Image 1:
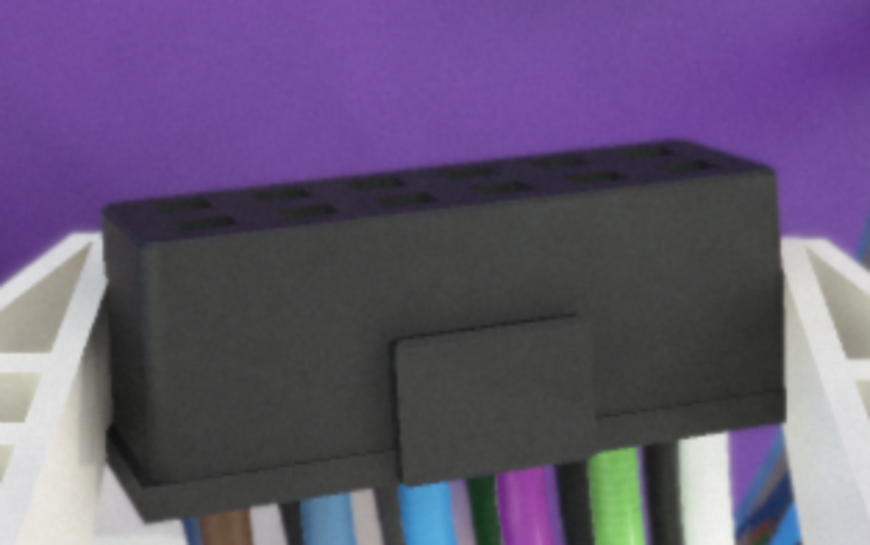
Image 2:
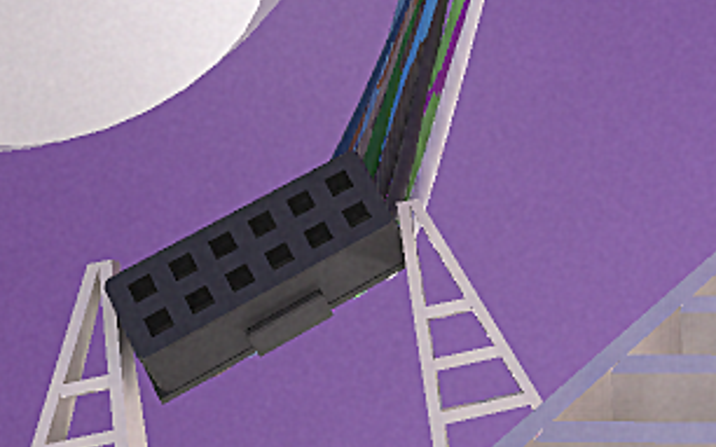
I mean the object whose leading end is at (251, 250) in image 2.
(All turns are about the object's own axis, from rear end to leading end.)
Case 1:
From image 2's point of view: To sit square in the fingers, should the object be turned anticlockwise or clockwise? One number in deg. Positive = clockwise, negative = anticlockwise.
19
